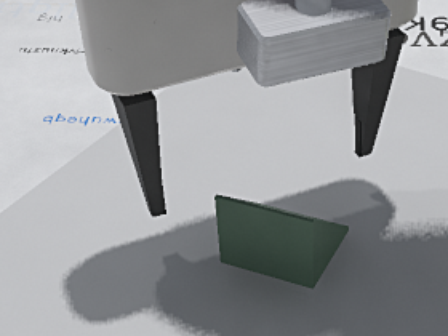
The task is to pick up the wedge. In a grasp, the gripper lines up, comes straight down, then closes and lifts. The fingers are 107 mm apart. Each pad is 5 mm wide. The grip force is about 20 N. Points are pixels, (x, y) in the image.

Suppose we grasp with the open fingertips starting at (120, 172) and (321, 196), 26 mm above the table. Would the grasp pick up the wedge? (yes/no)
no
